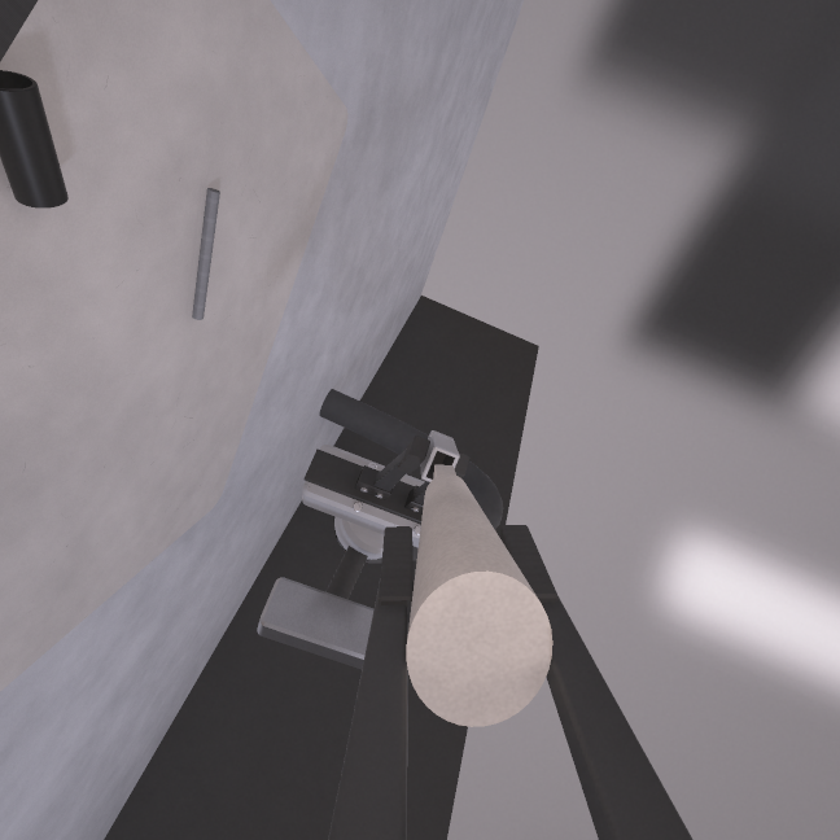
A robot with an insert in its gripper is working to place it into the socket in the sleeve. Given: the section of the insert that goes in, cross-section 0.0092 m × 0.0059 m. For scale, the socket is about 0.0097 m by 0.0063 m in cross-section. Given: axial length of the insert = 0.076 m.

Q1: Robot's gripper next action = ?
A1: Twist the insert 18° clockwise, as seen from its tail end. Then guide it straight in.
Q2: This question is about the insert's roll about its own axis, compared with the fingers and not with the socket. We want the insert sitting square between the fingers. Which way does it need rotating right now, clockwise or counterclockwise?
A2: It needs rotating counterclockwise, by 5°.
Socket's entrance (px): (440, 467)
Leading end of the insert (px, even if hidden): (442, 478)
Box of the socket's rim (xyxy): [426, 451, 454, 483]
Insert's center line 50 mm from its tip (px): (460, 561)
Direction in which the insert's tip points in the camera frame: [-0.02, -0.14, 0.99]
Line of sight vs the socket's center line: 19°
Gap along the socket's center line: 10.8 mm
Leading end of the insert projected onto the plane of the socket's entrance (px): (440, 467)
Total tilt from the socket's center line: 0°
